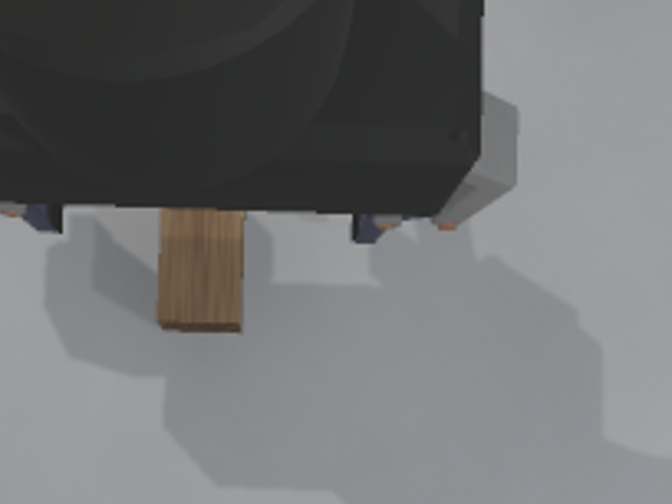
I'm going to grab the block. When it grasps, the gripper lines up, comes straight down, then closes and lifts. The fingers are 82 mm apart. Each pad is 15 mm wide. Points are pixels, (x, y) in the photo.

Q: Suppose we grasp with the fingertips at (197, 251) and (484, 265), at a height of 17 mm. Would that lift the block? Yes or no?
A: No
